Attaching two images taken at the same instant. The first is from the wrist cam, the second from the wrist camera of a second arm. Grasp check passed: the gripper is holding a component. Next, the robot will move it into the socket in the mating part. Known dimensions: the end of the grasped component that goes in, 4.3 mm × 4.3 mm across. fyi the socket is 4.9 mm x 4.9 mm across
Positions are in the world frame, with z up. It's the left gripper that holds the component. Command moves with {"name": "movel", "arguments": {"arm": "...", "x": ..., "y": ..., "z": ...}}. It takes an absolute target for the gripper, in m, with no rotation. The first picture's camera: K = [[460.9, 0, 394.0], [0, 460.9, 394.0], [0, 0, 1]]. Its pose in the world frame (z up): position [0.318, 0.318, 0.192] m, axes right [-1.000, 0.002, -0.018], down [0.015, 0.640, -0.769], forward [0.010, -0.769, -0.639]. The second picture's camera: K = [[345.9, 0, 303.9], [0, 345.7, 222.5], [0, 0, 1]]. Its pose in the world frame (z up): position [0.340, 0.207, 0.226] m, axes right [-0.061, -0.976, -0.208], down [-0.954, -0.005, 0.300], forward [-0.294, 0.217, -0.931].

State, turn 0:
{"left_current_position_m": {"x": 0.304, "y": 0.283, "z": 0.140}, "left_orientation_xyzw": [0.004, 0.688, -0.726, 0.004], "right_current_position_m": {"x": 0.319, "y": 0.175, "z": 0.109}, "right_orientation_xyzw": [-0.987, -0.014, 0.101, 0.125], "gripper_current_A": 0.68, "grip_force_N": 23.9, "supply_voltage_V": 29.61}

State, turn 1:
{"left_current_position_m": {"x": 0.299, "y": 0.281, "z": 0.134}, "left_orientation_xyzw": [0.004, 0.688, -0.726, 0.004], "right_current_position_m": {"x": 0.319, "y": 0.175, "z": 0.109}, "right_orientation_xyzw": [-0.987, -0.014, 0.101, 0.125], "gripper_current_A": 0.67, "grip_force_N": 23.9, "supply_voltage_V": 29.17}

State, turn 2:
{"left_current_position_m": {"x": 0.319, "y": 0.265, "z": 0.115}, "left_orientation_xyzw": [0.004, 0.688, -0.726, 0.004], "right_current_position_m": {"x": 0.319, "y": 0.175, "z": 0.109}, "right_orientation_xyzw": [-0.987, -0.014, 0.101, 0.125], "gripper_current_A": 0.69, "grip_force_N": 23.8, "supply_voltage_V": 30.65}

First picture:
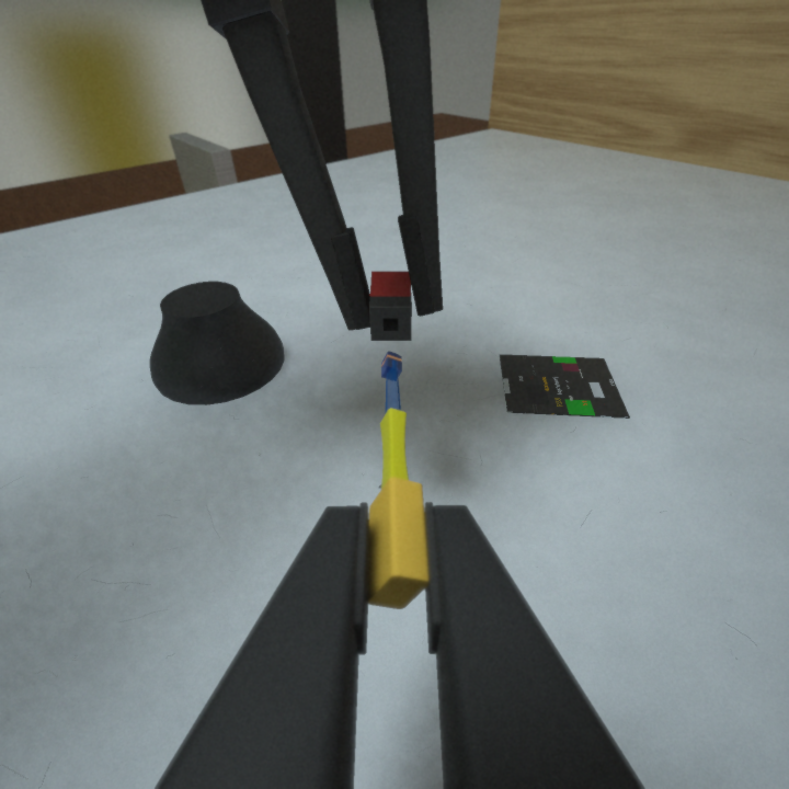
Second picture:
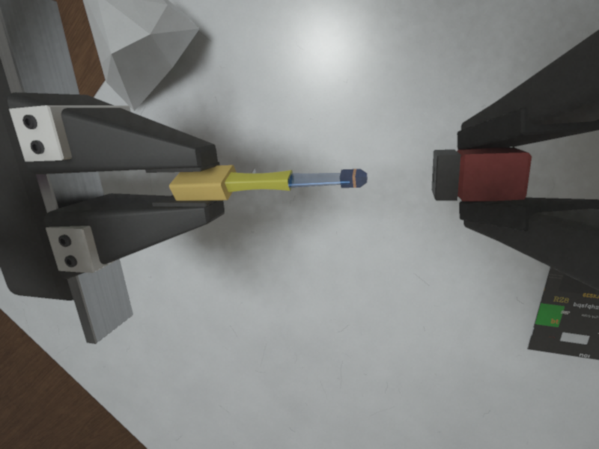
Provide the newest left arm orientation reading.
[0.004, 0.688, -0.726, 0.004]
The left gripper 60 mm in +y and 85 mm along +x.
{"name": "movel", "arguments": {"arm": "left", "x": 0.404, "y": 0.325, "z": 0.115}}
